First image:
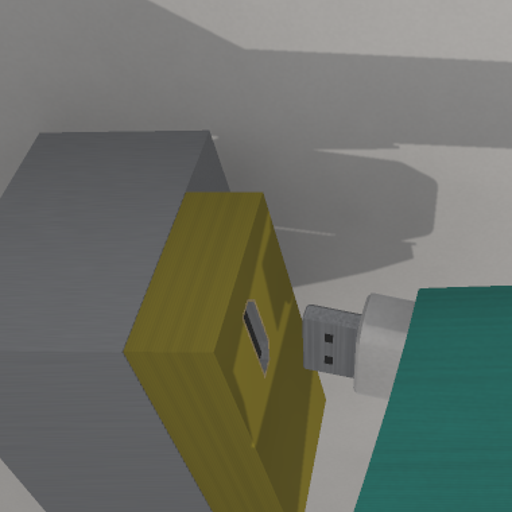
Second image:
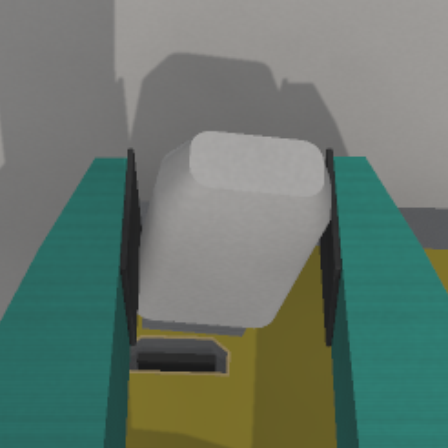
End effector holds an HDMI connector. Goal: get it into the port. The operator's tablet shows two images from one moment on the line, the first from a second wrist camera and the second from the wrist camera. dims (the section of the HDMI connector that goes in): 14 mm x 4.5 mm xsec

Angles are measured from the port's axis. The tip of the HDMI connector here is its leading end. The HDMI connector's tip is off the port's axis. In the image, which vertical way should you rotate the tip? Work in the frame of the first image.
Down

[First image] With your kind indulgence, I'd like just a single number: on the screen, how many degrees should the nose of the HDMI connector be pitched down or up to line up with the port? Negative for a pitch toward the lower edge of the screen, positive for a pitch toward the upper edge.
-11°

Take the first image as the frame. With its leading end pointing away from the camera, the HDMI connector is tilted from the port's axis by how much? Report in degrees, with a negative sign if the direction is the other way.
-5

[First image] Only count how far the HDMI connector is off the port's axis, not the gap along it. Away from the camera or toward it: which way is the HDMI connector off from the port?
away

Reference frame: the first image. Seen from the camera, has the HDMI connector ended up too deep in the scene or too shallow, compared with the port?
Too deep
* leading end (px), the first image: (306, 332)
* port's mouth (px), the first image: (257, 334)
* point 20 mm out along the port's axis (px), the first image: (382, 335)
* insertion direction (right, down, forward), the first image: [-1.00, 0.00, 0.08]
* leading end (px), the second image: (192, 317)
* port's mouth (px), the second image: (175, 354)
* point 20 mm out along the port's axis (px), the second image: (170, 285)
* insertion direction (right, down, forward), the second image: [0.02, 0.63, 0.78]
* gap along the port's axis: 7 mm
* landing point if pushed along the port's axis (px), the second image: (193, 340)
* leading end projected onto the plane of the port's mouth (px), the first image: (264, 332)

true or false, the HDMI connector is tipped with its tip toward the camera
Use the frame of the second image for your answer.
false

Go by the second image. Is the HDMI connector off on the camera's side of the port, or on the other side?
the other side

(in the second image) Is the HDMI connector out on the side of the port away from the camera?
Yes
